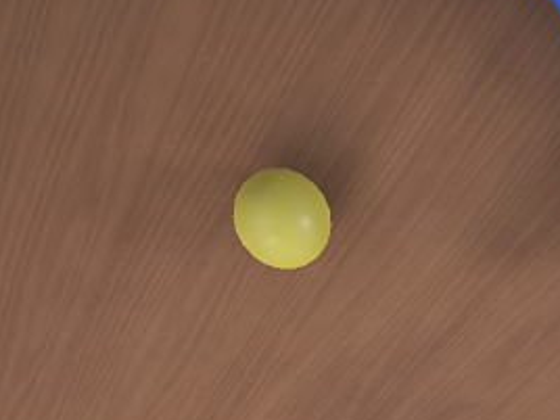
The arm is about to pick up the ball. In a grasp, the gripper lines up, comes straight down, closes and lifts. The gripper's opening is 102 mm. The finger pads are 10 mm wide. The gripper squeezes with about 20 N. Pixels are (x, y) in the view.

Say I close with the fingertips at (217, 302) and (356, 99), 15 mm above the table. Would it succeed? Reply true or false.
true
